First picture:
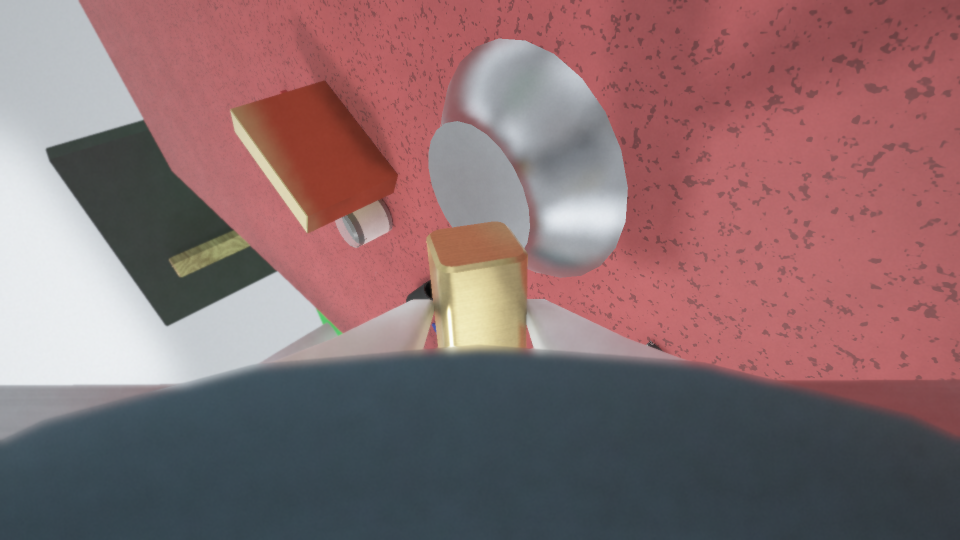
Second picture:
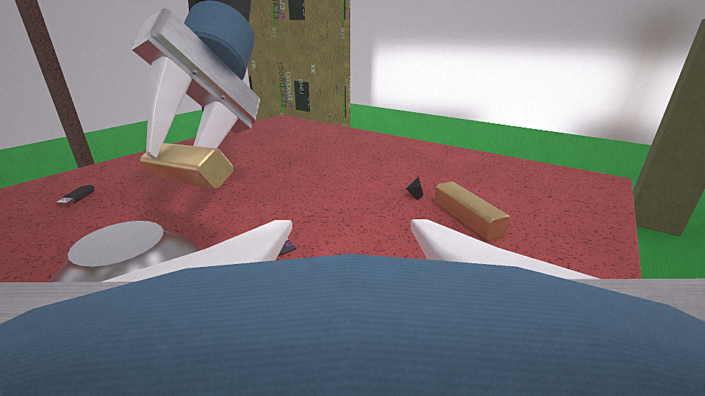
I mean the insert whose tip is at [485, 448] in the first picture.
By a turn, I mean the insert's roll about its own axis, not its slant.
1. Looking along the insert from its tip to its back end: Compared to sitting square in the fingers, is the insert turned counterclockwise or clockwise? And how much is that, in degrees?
Clockwise, 14.1°
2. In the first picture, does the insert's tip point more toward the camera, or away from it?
Away
